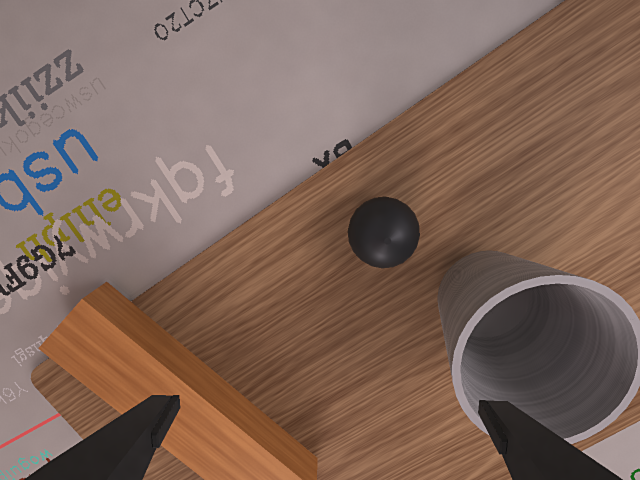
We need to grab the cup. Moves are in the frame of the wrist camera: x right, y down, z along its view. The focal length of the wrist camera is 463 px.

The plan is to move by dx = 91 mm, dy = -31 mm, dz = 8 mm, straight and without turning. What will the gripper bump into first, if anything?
Nothing

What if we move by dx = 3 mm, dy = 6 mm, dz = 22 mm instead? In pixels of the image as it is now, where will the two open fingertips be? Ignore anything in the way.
(205, 397) and (466, 402)

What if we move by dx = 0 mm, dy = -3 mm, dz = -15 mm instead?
(165, 409) and (495, 414)

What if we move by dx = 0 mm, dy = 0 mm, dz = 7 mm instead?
(186, 394) and (471, 399)

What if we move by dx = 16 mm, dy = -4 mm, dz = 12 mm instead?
(236, 378) and (512, 383)

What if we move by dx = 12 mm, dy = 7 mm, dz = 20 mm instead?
(228, 401) and (491, 405)

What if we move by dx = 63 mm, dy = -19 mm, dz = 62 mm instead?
(356, 312) and (568, 314)

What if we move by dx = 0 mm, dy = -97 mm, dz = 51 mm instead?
(215, 139) and (437, 141)
